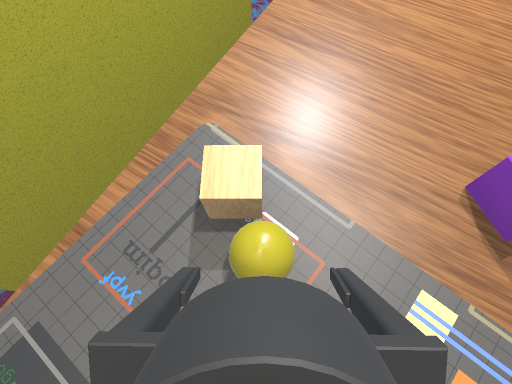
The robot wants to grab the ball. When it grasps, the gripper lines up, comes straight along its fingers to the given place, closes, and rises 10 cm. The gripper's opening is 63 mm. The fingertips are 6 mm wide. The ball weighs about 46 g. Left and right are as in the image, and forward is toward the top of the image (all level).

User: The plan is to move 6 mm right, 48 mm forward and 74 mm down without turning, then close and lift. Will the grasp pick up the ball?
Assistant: No

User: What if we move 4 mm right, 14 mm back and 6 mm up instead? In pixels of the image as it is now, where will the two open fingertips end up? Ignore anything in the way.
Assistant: [204, 302] and [344, 303]

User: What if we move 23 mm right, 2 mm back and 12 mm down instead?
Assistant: [249, 280] and [370, 281]
